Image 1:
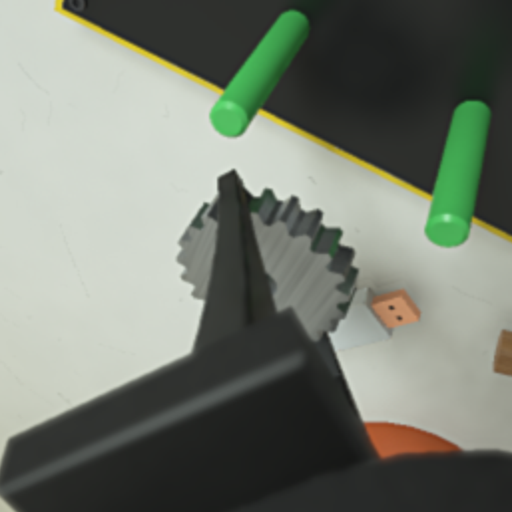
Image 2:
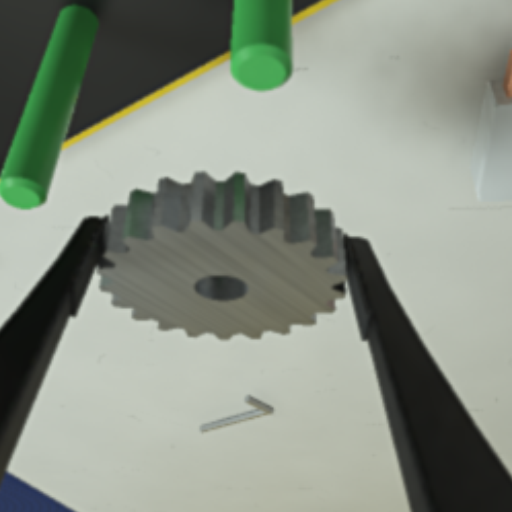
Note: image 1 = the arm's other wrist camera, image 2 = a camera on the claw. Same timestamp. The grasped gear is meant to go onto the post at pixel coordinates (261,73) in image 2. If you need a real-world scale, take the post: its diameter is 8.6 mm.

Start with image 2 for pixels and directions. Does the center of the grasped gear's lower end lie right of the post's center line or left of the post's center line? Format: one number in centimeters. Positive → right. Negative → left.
-0.4
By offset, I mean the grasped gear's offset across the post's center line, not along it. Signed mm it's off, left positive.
4 mm
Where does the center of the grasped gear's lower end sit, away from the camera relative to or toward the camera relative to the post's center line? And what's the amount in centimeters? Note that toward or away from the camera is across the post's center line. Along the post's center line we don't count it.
away, 3.9 cm
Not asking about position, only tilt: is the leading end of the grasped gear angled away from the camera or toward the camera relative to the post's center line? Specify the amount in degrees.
toward, 3°
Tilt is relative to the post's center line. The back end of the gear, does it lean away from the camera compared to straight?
Yes
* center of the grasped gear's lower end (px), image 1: (271, 257)
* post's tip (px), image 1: (446, 234)
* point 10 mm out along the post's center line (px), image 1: (439, 266)
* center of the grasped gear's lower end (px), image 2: (223, 242)
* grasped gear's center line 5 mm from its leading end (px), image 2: (222, 267)
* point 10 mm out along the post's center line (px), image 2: (259, 128)
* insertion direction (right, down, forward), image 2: [0.07, -0.71, 0.70]
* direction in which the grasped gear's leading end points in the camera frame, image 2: [0.05, -0.74, 0.67]
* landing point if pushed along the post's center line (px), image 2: (223, 236)
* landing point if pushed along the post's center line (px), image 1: (272, 254)
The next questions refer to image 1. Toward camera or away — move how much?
21 mm toward the camera.
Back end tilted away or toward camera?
away
